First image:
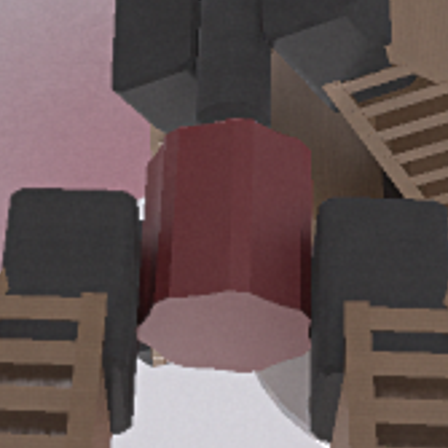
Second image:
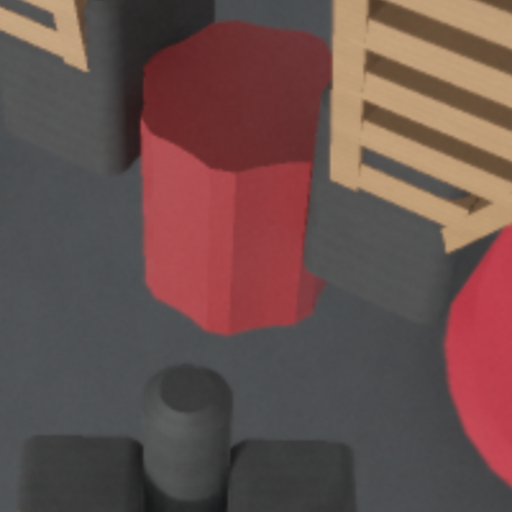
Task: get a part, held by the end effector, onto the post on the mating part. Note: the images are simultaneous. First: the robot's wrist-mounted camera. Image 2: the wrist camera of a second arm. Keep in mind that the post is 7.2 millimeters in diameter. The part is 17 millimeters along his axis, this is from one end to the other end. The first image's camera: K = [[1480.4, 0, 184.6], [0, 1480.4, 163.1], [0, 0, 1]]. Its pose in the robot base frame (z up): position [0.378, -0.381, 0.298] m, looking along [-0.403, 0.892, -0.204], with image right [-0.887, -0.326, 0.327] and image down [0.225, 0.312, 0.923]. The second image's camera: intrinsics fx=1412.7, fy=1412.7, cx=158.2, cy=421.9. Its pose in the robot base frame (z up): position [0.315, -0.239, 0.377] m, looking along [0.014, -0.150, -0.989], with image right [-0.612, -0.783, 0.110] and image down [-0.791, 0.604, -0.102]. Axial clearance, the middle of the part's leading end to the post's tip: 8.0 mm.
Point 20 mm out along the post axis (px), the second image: x=189, y=210
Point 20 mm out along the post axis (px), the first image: x=226, y=325
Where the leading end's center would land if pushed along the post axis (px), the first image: x=233, y=90
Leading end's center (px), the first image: x=231, y=164
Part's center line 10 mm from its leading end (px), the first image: x=228, y=264
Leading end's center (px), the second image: x=239, y=261
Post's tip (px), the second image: x=187, y=389
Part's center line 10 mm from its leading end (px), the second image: x=244, y=164
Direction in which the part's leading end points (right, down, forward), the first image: [0.05, -0.83, 0.55]
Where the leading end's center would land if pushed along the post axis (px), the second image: x=236, y=327
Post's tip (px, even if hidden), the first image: x=232, y=135
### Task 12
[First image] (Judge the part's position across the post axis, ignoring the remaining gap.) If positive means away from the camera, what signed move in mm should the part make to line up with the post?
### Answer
+7 mm
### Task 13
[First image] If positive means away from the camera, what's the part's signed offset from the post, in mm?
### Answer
-7 mm
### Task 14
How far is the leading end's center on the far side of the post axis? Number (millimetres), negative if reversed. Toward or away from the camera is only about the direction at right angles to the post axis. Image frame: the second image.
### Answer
6
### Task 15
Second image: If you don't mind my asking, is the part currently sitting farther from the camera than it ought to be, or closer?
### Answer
farther
